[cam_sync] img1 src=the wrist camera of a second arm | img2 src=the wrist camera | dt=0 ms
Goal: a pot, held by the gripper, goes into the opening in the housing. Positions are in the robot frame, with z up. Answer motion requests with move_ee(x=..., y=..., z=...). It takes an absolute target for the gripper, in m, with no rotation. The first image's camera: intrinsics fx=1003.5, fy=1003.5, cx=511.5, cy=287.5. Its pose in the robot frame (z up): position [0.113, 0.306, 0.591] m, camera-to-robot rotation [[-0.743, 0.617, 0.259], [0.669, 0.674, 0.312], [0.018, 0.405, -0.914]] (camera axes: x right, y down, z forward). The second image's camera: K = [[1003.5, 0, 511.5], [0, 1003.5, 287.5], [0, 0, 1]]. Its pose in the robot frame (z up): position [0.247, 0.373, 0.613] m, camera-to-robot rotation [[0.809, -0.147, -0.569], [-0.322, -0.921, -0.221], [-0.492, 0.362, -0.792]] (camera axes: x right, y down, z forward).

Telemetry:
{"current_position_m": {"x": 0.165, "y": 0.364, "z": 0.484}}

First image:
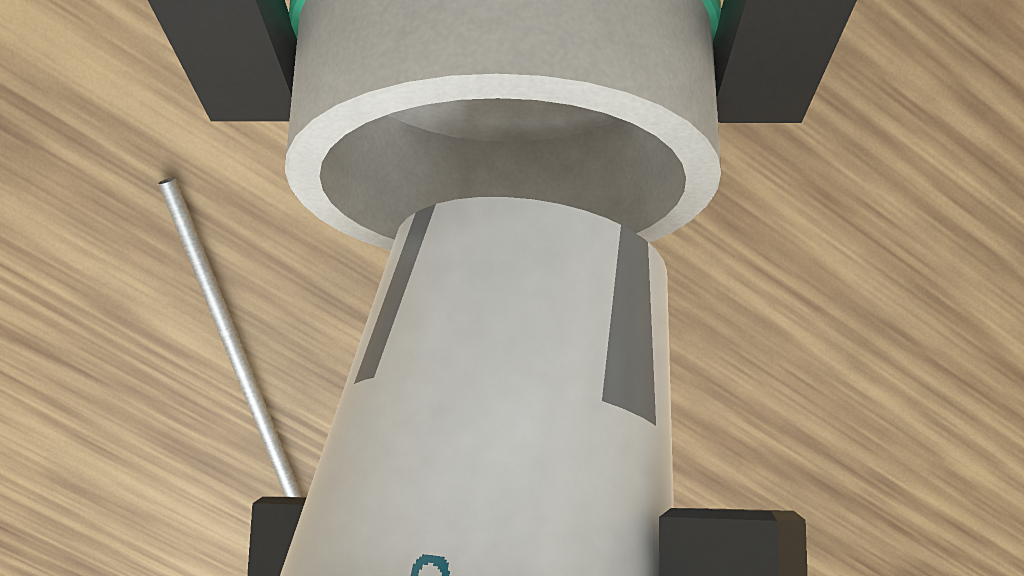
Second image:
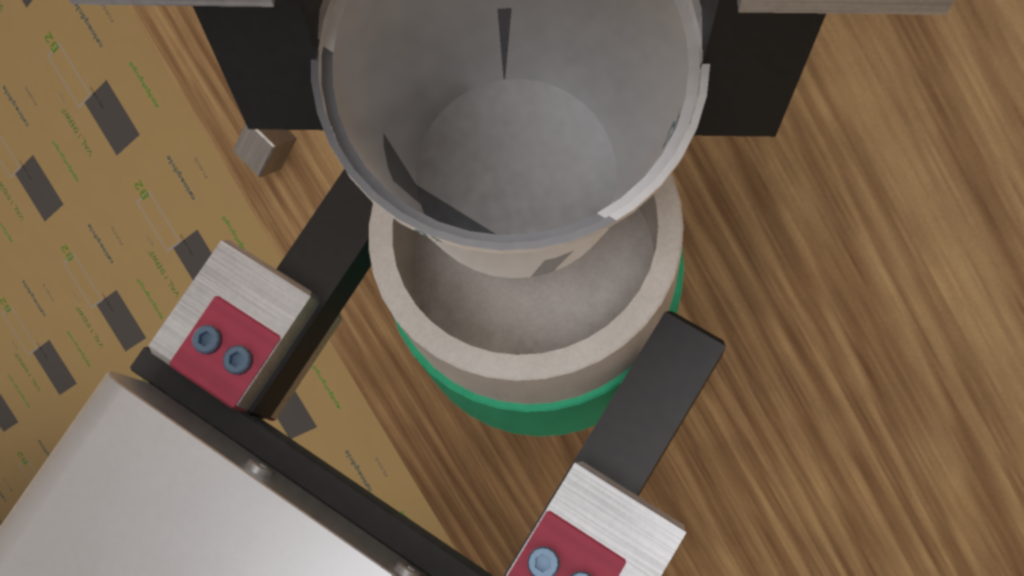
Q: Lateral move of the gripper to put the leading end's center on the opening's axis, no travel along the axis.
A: move_ee(x=0.166, y=0.359, z=0.488)
